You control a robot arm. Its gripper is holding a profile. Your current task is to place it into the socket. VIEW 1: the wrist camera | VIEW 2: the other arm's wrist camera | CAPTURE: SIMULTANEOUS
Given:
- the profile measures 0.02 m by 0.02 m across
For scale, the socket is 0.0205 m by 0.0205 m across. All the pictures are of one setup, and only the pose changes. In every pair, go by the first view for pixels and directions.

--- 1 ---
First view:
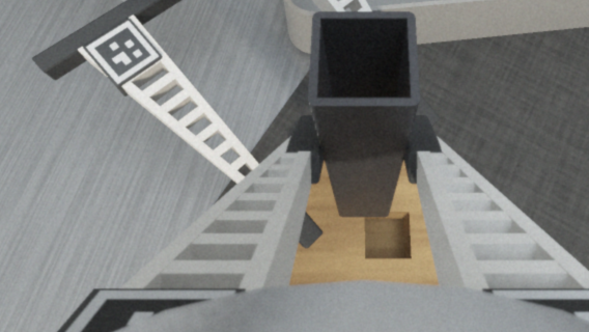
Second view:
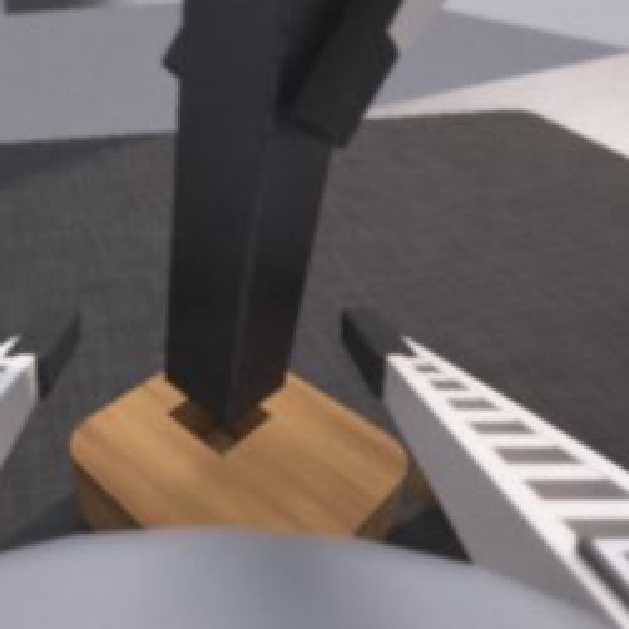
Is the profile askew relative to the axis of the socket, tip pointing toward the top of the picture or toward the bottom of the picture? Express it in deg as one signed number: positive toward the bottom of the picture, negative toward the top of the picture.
0
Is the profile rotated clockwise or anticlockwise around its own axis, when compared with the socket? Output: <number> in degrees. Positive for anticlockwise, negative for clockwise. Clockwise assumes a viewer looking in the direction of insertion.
-1
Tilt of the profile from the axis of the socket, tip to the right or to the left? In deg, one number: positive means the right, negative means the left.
+4
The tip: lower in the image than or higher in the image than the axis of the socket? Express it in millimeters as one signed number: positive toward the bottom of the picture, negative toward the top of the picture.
-12.6
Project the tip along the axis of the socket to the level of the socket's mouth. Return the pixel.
x=360, y=205
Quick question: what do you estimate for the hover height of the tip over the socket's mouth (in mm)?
28.4 mm

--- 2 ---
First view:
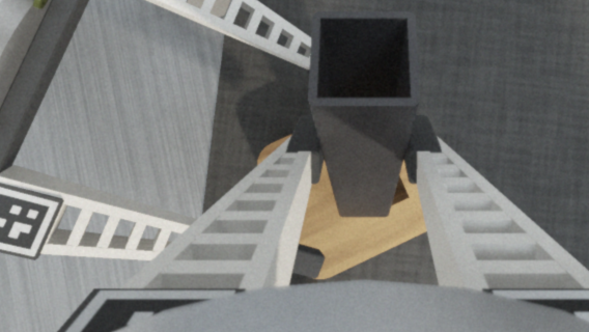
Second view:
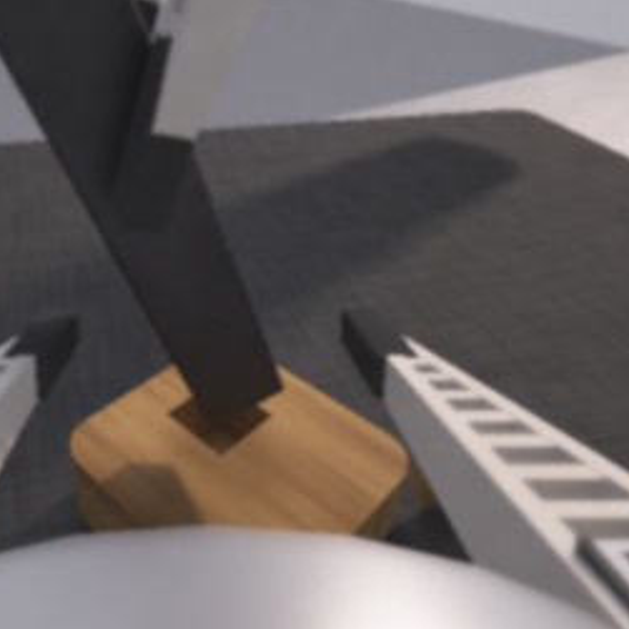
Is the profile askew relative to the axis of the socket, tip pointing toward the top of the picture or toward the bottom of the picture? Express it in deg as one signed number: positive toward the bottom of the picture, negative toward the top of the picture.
+22
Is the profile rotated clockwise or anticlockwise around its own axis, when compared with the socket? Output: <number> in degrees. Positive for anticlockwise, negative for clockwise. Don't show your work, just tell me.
-25
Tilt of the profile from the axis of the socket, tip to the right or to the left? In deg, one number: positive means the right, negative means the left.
+3
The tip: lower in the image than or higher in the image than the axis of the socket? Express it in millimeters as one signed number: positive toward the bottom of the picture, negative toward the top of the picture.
-0.8
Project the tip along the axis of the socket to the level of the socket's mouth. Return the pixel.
x=361, y=184
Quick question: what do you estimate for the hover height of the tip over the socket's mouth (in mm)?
19.6 mm

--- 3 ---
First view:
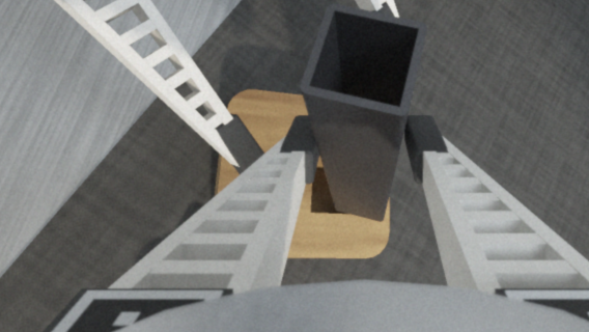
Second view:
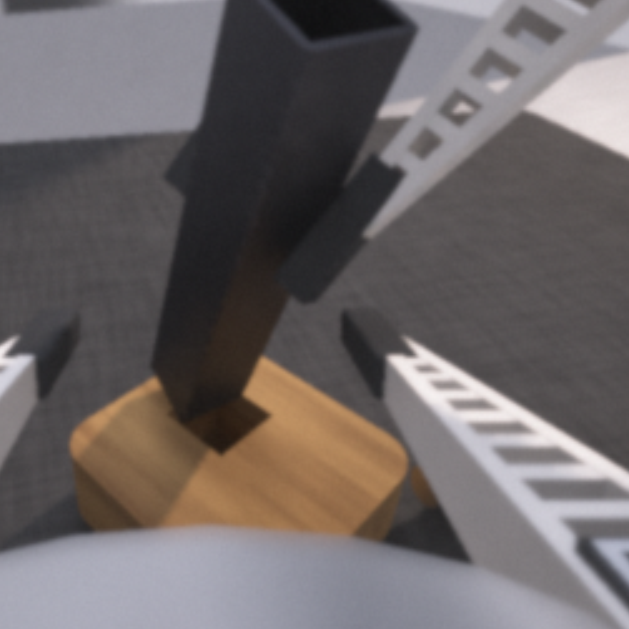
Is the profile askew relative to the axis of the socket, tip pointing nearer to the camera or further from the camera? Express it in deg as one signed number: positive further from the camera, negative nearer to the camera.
+18
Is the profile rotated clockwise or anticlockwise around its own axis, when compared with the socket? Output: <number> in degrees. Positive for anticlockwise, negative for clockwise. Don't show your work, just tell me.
-14
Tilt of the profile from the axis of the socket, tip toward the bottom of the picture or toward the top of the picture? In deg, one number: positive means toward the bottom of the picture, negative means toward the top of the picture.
+13
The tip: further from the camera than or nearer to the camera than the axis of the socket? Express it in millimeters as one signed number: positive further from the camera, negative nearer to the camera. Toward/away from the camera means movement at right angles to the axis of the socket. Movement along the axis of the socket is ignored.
+9.8
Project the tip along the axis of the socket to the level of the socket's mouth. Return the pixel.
x=360, y=192
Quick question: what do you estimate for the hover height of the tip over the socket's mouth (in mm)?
4.9 mm

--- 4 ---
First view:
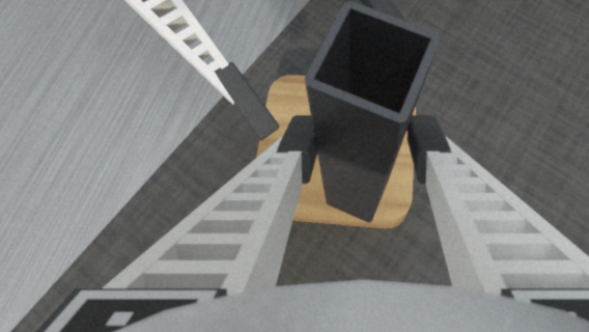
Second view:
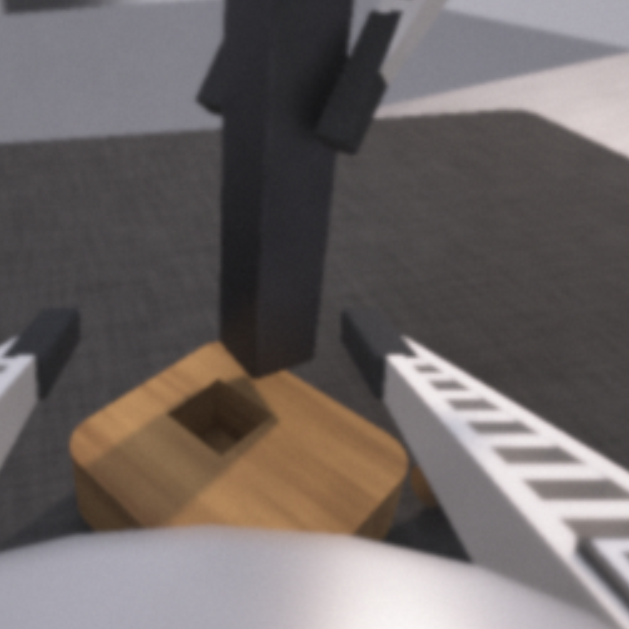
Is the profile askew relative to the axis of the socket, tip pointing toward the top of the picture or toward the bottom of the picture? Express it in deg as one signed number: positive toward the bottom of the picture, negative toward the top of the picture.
0
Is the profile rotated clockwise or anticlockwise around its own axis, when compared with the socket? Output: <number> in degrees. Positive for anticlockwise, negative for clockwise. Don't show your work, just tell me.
-18
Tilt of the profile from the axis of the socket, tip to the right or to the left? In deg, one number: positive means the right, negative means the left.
-2
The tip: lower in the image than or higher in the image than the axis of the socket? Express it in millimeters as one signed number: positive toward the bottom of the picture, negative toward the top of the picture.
+18.2
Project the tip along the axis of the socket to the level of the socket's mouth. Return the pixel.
x=358, y=196
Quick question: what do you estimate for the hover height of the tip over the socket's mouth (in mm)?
12.2 mm

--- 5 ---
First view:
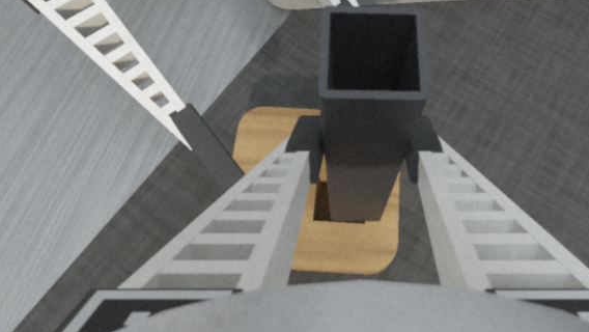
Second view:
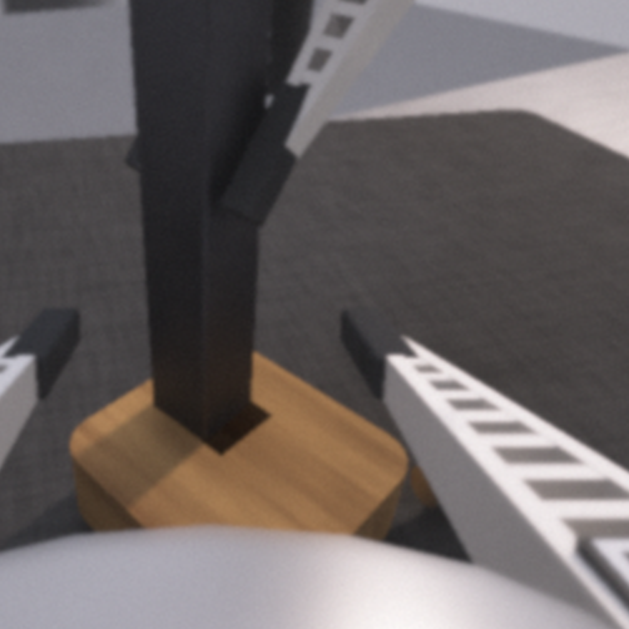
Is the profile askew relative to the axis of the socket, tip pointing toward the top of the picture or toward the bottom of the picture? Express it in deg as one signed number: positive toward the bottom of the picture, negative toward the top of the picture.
+1
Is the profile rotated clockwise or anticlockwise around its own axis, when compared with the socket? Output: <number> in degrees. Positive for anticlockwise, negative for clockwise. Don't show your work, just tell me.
+3
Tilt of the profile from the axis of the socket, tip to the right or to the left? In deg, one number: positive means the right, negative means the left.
-1
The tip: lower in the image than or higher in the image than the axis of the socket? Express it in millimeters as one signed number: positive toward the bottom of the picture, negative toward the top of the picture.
-0.1
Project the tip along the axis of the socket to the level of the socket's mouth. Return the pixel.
x=356, y=196
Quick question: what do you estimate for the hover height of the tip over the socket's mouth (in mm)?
0.5 mm

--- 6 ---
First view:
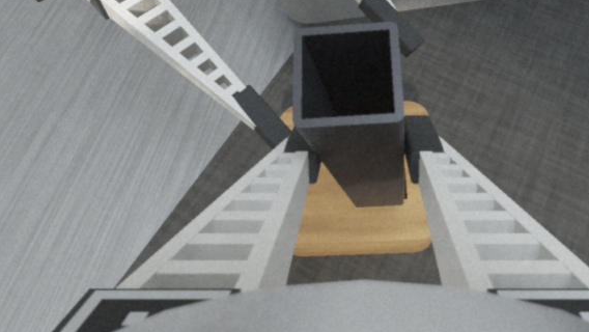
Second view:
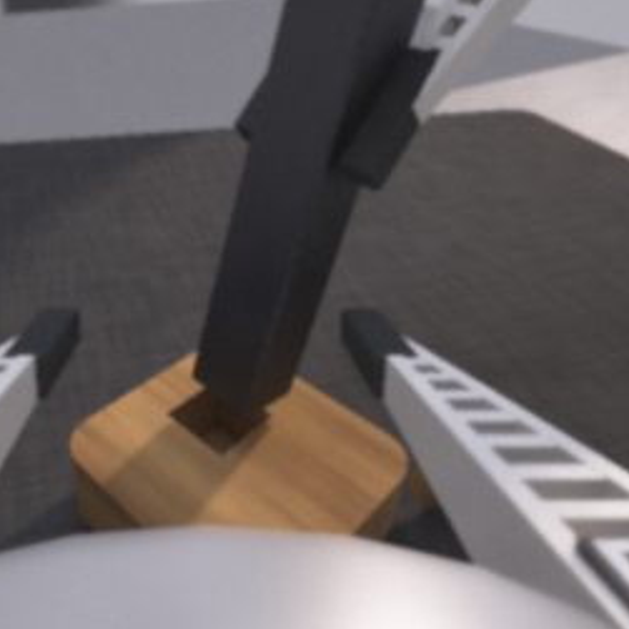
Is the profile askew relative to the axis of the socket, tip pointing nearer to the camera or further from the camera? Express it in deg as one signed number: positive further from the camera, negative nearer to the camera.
+11
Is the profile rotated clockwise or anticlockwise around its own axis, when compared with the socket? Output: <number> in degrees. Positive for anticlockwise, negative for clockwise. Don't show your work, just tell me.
0
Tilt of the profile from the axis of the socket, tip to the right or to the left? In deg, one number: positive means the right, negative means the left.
+3
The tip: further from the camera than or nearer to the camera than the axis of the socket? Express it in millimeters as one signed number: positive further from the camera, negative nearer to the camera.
-5.6
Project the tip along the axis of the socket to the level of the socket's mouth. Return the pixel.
x=377, y=189
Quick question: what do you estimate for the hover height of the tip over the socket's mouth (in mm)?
9.2 mm
